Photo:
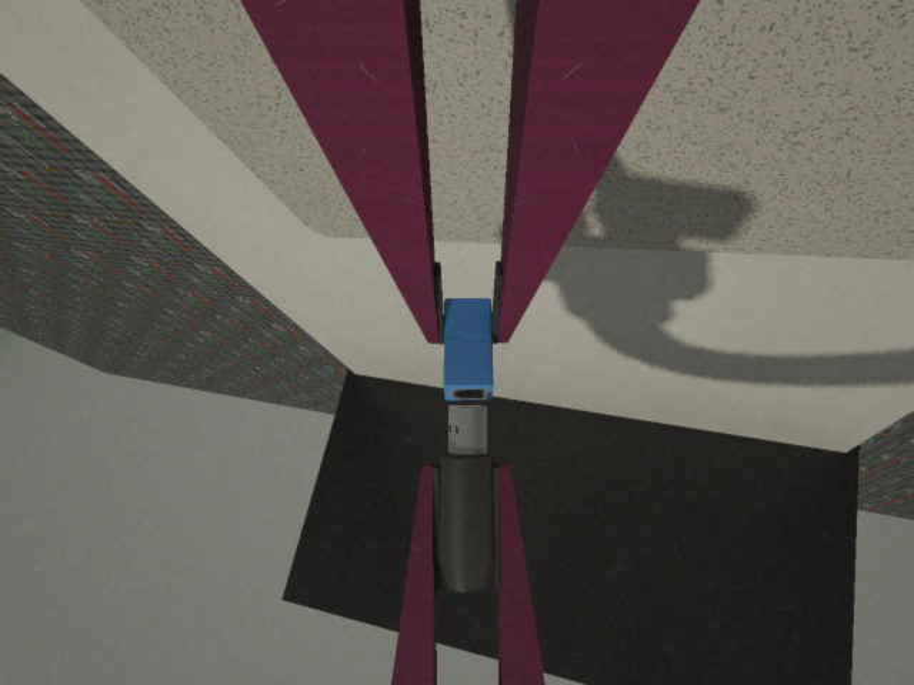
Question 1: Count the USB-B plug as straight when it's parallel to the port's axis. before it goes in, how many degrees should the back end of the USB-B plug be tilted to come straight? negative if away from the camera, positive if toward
+16°
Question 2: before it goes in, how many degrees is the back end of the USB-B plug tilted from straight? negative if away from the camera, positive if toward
-16°
